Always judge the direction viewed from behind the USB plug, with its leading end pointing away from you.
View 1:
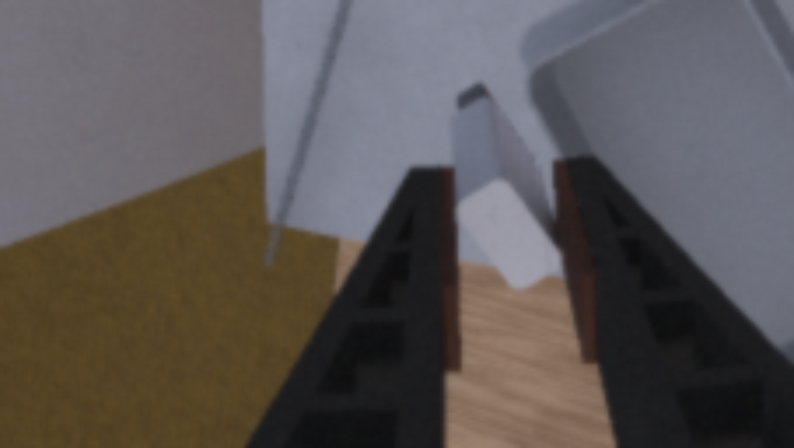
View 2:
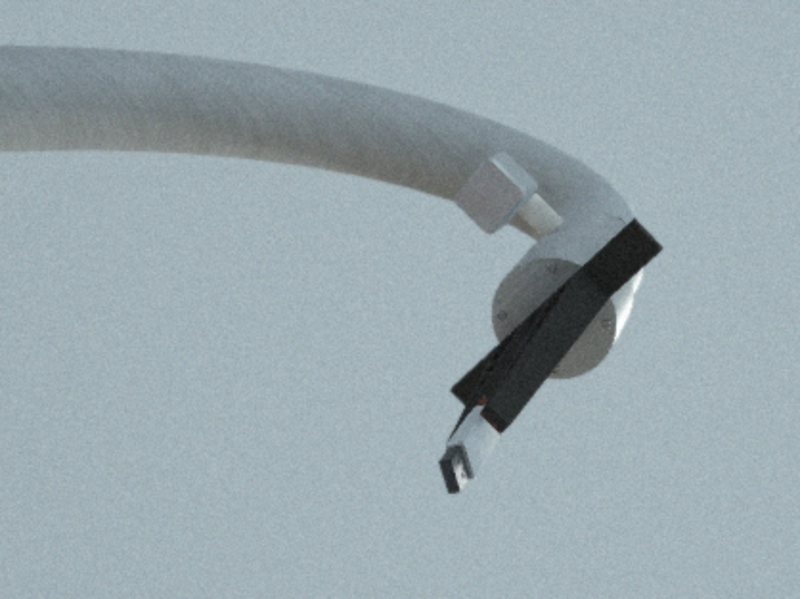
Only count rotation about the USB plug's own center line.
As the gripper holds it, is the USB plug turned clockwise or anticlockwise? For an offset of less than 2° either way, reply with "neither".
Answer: Anticlockwise
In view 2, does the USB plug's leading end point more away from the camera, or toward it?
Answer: Toward
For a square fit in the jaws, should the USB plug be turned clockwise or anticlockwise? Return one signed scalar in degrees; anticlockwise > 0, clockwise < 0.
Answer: -30
